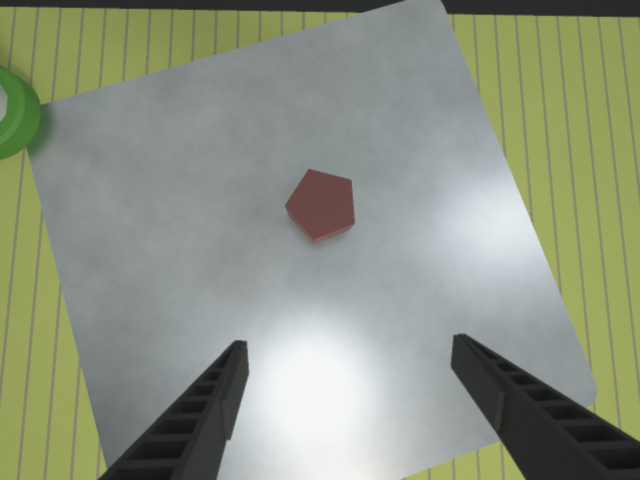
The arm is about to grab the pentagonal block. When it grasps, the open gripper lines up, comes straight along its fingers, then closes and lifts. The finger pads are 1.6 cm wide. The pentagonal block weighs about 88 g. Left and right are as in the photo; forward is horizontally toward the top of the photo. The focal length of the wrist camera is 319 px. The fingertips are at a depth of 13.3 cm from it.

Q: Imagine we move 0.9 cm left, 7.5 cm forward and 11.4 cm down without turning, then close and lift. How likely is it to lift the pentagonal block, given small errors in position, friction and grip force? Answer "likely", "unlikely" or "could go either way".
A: unlikely

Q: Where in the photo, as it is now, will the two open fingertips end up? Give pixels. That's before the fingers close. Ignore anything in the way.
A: (267, 222) and (374, 220)

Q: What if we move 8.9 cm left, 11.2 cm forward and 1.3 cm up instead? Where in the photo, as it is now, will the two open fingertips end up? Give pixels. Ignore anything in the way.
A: (28, 80) and (239, 79)

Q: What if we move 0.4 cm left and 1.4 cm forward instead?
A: (240, 321) and (441, 315)

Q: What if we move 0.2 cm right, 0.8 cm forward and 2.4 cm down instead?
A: (263, 327) and (434, 322)

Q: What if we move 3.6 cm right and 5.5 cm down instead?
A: (327, 332) and (470, 328)

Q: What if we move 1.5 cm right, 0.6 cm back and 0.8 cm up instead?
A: (283, 378) and (498, 371)

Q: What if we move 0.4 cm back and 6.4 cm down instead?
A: (268, 337) and (406, 333)
